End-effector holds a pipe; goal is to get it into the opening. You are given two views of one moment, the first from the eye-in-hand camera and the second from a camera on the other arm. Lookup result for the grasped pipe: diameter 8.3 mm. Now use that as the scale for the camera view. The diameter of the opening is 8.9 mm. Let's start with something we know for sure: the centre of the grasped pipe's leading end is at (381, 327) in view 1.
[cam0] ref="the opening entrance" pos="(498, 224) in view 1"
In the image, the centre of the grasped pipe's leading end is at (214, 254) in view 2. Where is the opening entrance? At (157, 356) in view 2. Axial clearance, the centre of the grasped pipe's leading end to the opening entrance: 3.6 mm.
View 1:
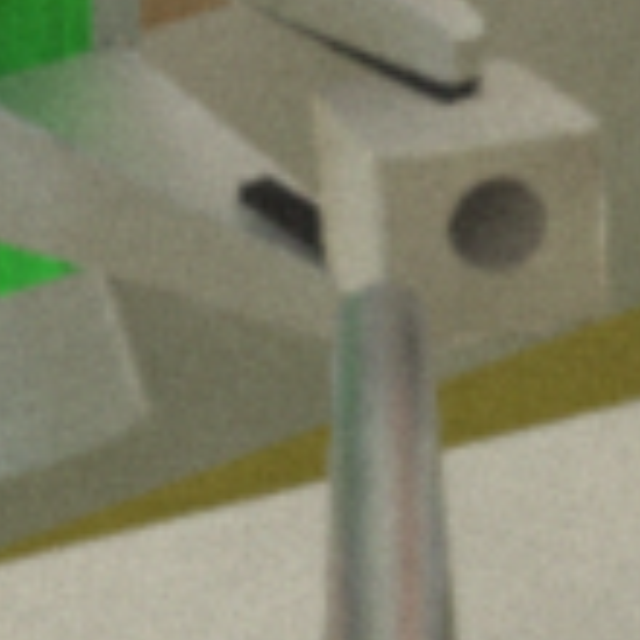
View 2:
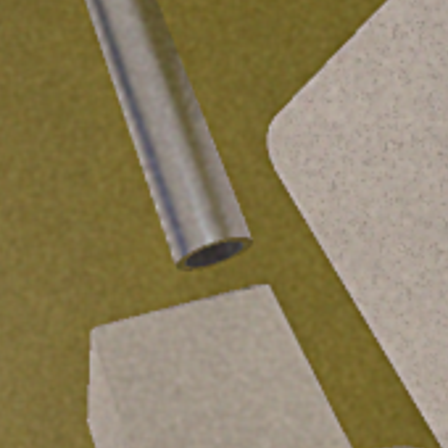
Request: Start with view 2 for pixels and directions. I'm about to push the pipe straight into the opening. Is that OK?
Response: Not yet. Tilt the pipe's back end 4° left and 13° to the far side, pivoting on its leading end. Move the pipe 10 mm left and 9 mm to the far side. Then push it straight in.

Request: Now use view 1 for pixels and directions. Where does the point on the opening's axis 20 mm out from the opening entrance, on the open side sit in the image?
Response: (574, 302)

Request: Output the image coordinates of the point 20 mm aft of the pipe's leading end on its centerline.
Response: (384, 426)

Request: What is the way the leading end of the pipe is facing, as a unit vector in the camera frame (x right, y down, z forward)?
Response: [0.15, -0.34, 0.93]

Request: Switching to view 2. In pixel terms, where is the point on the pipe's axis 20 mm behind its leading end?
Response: (154, 92)

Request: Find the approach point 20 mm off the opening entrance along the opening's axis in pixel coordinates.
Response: (102, 211)

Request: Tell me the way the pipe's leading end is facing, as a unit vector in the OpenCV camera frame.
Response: [0.26, 0.83, -0.50]

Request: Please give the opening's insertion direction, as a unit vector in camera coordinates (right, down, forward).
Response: [0.28, 0.68, -0.68]

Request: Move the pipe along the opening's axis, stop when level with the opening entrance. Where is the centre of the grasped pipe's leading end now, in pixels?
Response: (228, 283)

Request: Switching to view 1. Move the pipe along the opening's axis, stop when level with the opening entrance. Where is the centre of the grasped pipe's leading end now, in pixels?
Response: (372, 312)

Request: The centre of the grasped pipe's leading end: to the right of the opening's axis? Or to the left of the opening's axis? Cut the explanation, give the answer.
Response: Left

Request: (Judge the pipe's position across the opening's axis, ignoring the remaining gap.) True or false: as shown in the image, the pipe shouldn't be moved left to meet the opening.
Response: True
